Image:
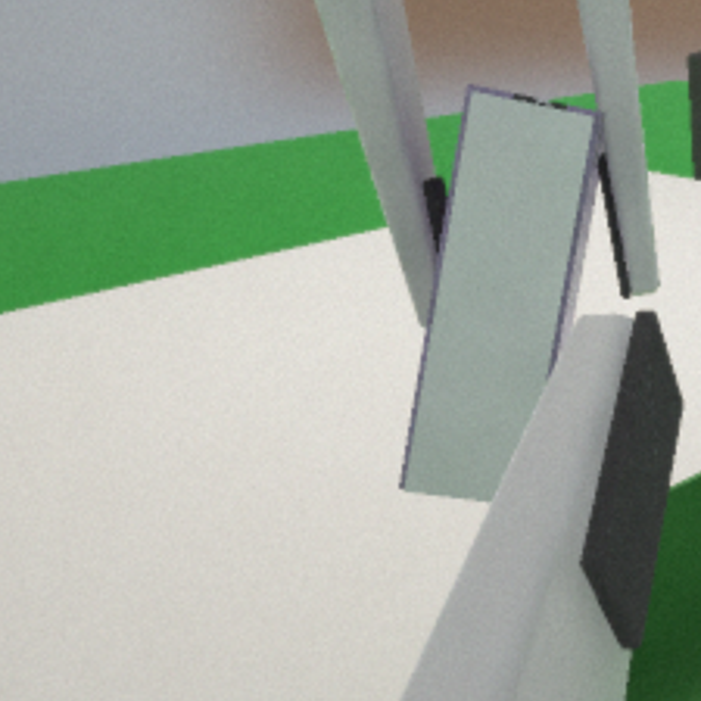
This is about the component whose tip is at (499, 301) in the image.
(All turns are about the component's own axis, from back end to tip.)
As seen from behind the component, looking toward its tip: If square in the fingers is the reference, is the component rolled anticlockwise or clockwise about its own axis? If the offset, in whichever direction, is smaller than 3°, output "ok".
Anticlockwise

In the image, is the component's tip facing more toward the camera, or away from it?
Toward
